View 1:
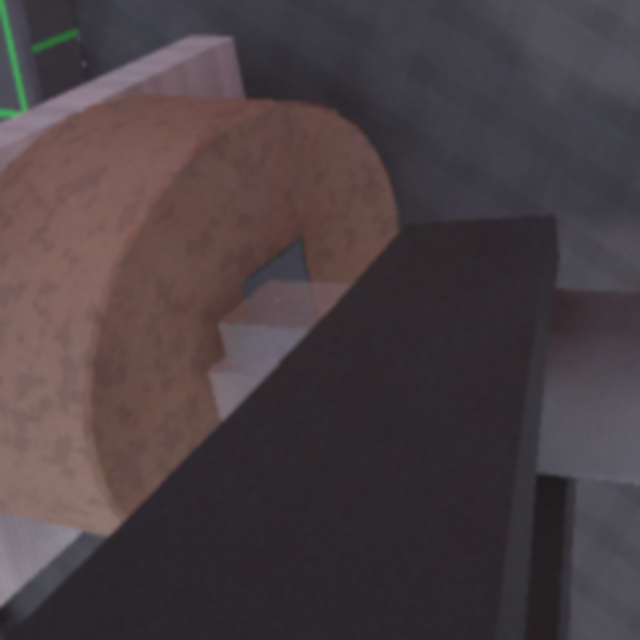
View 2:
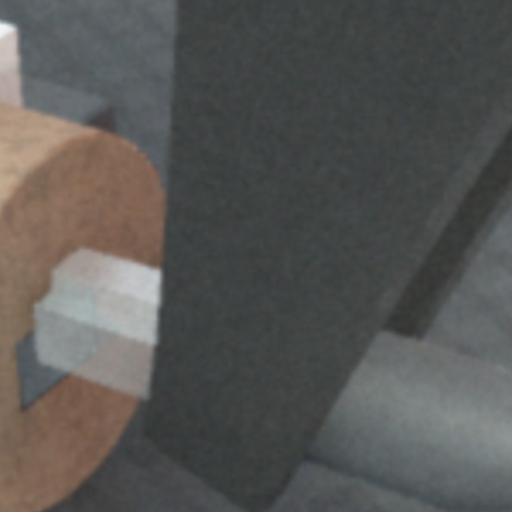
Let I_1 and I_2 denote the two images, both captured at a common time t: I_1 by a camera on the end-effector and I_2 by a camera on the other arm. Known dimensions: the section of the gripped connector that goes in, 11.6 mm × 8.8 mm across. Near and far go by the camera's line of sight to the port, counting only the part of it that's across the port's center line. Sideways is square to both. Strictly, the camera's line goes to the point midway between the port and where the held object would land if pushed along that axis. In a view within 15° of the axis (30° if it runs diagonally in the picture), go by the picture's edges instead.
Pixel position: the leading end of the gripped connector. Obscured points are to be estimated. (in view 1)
(256, 355)
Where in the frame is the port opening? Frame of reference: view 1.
(284, 317)
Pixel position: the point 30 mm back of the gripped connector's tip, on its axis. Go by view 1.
(537, 376)
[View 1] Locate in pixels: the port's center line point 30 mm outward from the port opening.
(550, 351)
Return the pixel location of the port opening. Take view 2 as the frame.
(57, 347)
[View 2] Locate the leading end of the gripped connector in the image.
(66, 305)
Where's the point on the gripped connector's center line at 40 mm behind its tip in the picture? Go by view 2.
(432, 425)
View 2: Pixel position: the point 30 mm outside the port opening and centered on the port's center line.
(314, 438)
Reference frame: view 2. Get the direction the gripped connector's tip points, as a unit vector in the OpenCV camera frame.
[-0.89, -0.31, 0.33]
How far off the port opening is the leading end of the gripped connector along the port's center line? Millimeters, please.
2 mm
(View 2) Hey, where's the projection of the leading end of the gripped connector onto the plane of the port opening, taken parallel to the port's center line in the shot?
(54, 301)
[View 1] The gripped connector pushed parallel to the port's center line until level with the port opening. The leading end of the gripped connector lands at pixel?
(243, 353)
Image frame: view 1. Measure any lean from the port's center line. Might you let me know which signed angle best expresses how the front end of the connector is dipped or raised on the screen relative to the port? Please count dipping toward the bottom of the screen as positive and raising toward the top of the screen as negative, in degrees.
+3°
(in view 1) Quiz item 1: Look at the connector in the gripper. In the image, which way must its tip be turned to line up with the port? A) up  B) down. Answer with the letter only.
A
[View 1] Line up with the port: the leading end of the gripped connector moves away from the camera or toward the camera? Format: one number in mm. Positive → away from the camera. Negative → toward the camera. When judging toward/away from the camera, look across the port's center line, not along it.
4
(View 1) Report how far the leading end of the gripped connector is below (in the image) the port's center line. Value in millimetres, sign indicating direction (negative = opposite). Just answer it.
4
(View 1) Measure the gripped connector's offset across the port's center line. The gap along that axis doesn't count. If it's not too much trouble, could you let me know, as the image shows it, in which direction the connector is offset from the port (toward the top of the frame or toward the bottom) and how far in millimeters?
Toward the bottom of the frame, 4 mm
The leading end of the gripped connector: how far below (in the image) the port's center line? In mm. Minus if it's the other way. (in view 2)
-4
